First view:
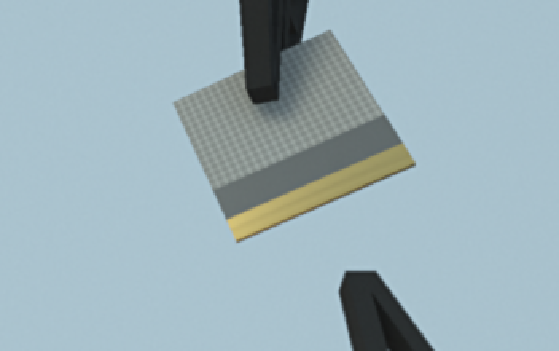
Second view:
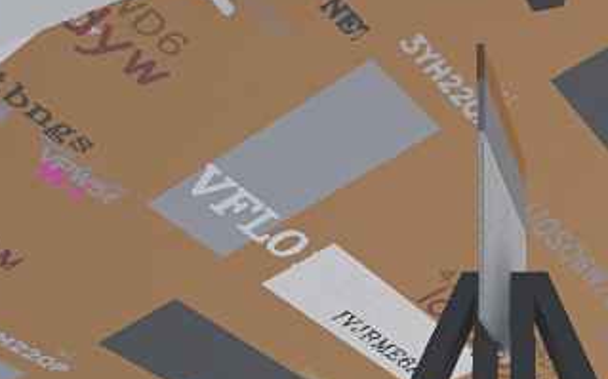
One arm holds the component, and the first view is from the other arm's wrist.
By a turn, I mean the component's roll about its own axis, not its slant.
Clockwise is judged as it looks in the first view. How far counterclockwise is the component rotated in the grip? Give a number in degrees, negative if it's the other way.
-9.3
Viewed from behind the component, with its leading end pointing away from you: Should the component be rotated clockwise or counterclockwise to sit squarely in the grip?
Clockwise
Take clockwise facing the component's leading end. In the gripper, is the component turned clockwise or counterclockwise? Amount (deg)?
Clockwise, 9.3°
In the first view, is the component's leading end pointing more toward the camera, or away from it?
Toward
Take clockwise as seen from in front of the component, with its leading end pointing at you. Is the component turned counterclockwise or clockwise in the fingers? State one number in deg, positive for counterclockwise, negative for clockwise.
-9.3
